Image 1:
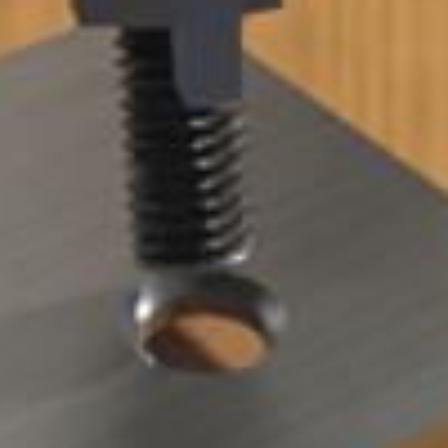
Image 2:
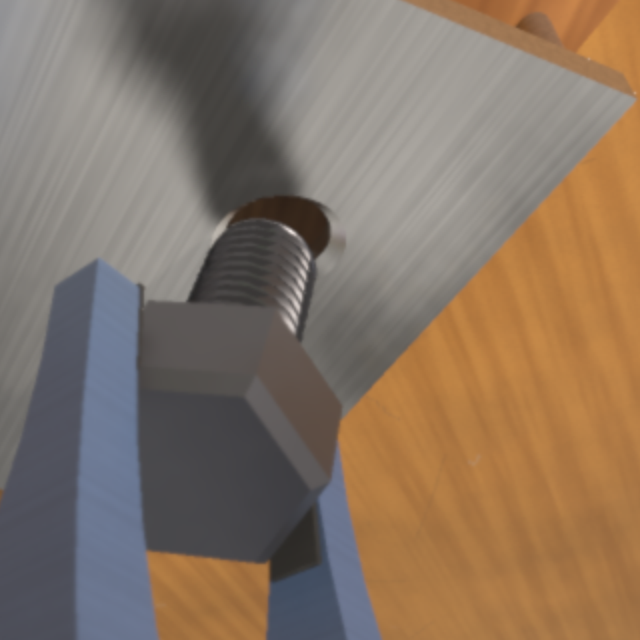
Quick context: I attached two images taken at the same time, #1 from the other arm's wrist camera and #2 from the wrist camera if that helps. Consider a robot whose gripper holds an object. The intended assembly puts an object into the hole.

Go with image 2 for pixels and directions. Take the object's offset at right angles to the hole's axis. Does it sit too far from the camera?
No.
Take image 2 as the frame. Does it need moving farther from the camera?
Yes.
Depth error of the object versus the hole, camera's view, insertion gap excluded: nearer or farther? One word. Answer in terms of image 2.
nearer
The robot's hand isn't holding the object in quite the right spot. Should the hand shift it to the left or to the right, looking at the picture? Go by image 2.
It should shift it to the right.
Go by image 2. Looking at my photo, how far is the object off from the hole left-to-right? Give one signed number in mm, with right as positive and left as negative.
-2.7 mm
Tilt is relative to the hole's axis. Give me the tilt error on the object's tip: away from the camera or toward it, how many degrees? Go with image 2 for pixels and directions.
Away from the camera, 18.1°
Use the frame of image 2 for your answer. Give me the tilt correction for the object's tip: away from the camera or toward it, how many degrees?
Toward the camera, 18.1°
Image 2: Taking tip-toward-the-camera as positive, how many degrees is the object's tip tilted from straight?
-18.1 degrees
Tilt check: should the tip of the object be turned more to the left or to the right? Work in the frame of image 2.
left
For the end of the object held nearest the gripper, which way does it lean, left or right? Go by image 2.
left
